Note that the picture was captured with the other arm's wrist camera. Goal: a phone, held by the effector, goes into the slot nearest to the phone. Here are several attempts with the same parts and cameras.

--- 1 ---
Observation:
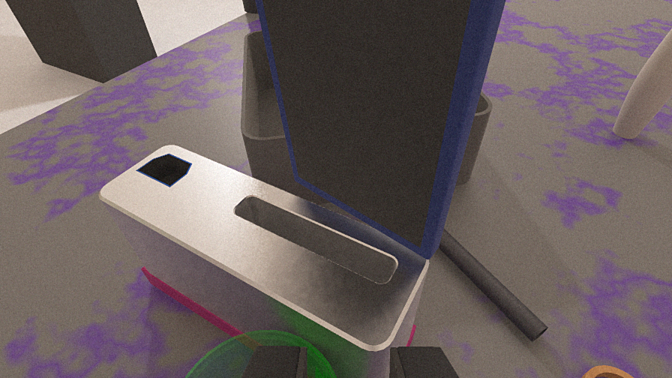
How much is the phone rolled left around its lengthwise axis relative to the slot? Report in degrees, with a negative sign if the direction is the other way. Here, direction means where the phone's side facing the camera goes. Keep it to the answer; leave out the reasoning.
+9
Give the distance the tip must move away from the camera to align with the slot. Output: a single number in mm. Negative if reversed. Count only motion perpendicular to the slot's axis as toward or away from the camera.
-7.7
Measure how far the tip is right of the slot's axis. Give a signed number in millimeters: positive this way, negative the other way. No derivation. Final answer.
+19.4
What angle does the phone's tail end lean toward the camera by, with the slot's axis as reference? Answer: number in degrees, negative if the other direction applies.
+5
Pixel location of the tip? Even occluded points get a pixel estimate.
(360, 210)
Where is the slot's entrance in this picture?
(309, 234)

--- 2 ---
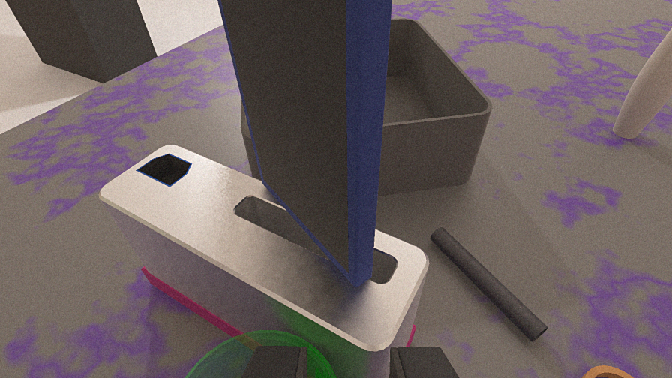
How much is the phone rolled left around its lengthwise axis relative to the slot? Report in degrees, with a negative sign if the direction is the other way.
+22
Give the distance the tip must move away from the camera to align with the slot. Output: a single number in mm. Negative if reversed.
-4.0
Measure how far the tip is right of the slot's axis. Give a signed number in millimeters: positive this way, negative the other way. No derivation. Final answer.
+0.8
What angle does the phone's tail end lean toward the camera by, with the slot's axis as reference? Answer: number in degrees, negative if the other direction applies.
+2
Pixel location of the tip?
(310, 224)
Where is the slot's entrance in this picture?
(309, 234)

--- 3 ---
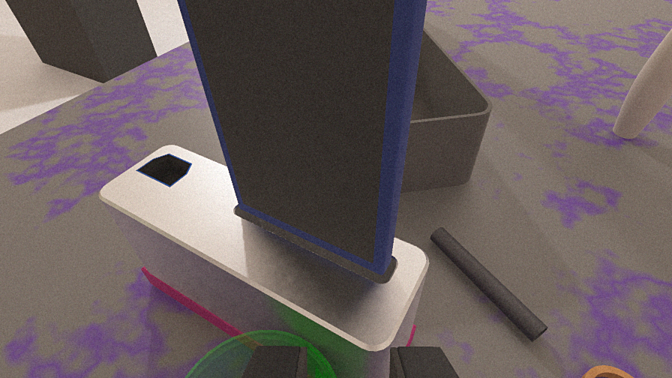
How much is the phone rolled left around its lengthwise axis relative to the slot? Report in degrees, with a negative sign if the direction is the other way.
0
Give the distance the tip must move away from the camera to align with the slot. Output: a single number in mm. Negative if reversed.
+0.1
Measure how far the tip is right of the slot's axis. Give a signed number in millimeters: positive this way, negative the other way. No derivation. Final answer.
+0.1
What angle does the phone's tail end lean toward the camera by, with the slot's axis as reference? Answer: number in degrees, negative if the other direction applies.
0
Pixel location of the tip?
(309, 232)
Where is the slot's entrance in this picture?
(309, 234)

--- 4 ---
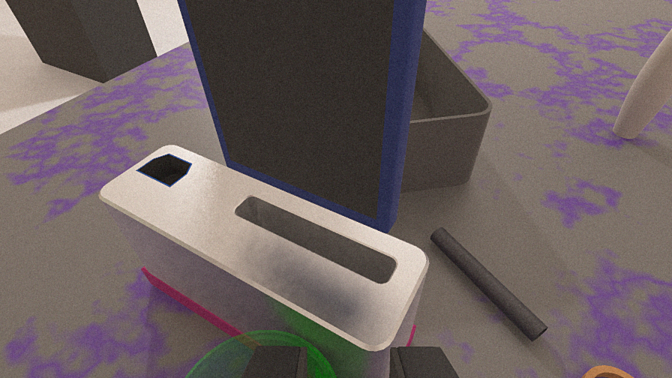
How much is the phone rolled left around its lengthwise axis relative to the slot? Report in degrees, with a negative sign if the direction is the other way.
0
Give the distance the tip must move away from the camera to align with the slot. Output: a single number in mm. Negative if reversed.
0.0
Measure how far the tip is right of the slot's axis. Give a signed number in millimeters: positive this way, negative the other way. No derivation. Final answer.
0.0
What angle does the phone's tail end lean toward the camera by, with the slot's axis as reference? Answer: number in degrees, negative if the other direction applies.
0
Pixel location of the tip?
(304, 191)
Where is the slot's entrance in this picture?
(309, 234)

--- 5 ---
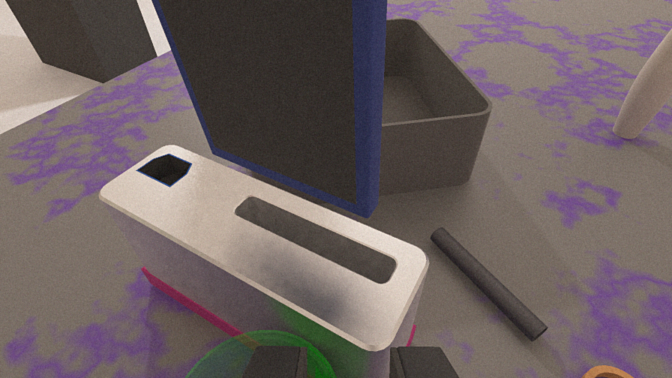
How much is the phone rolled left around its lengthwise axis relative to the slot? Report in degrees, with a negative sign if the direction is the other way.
0
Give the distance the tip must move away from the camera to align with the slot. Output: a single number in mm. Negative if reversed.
-4.1
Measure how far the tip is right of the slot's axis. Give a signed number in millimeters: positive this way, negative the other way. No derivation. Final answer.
-4.7
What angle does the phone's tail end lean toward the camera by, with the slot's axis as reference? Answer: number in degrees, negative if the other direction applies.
+3
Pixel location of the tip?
(288, 177)
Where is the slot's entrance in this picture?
(309, 234)

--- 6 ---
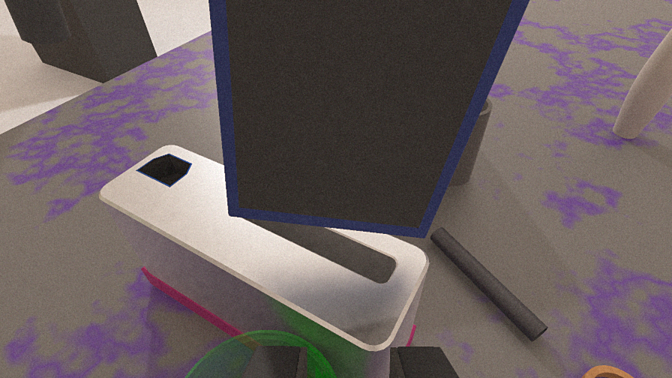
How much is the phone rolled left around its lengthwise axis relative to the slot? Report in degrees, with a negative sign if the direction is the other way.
-29
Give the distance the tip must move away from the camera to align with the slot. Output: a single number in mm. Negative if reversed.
+9.2
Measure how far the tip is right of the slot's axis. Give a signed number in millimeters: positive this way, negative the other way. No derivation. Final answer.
+7.0
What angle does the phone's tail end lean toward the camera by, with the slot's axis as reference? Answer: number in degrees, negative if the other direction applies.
-2
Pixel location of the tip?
(328, 220)
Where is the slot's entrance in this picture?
(309, 234)

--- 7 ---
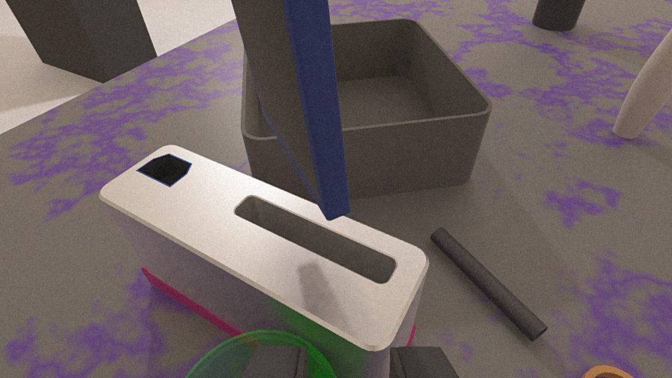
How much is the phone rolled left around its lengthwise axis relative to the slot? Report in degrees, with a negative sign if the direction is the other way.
+35
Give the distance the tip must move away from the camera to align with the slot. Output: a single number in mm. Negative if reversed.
-10.2
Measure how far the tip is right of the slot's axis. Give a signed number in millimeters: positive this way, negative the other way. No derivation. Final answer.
-0.1
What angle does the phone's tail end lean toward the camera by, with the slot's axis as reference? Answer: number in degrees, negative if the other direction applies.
+1
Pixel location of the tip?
(300, 156)
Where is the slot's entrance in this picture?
(309, 234)

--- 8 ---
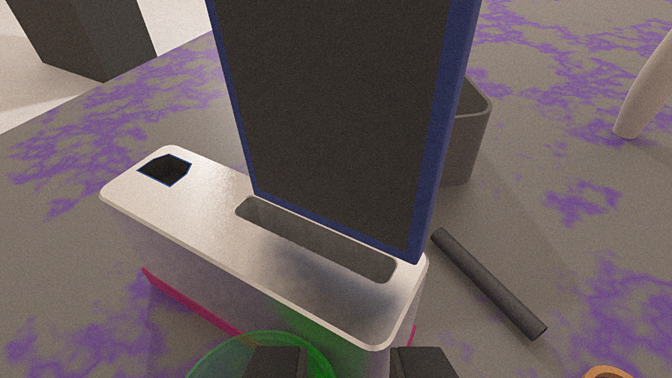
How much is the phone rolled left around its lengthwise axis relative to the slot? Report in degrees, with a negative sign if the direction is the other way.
0
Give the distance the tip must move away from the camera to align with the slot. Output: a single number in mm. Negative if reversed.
+5.4
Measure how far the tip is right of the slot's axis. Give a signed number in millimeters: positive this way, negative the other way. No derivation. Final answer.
+8.4
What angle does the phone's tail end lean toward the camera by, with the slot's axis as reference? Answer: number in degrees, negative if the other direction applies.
0
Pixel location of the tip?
(332, 220)
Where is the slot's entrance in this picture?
(309, 234)
